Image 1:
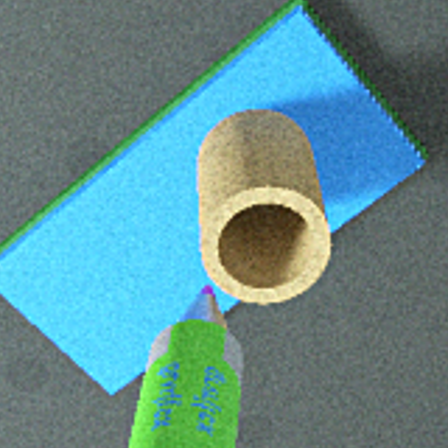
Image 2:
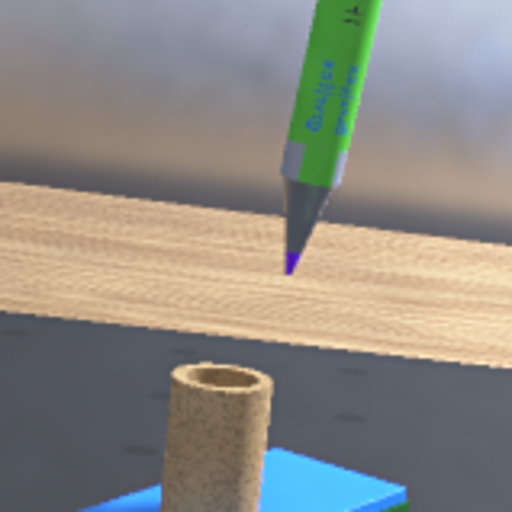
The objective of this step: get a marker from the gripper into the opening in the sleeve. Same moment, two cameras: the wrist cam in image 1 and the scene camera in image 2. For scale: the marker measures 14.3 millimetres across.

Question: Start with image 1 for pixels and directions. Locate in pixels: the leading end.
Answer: (208, 288)

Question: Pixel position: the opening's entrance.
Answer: (265, 246)

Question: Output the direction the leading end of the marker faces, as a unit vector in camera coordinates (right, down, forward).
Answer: [0.10, -0.57, 0.81]

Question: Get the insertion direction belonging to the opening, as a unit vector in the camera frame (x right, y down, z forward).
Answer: [0.00, -0.60, 0.80]

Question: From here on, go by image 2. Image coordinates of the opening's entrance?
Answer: (222, 377)

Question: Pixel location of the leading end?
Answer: (288, 274)

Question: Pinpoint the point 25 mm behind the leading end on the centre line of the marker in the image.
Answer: (311, 172)

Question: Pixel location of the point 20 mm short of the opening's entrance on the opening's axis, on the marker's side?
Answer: (230, 297)

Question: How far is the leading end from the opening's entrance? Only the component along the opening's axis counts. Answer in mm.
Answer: 28 mm

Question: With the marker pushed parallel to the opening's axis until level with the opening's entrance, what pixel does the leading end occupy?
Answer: (275, 387)

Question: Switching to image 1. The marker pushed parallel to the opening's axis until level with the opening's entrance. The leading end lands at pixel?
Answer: (204, 212)

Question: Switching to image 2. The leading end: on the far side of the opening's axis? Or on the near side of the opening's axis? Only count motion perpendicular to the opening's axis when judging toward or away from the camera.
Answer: near side

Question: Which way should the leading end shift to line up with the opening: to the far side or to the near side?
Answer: far side

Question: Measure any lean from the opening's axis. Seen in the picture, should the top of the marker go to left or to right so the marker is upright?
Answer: left

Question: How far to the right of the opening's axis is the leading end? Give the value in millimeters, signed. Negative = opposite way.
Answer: 13

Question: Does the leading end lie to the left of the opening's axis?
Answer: no

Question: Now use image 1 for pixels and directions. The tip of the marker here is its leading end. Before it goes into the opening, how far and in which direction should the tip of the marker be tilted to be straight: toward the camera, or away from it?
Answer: 3° toward the camera

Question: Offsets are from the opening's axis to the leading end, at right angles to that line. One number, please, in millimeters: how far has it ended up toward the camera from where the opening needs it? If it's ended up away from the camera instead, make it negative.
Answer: +8 mm

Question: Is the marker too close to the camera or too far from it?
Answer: Too close

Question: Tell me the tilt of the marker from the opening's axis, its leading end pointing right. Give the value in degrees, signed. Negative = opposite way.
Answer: 6
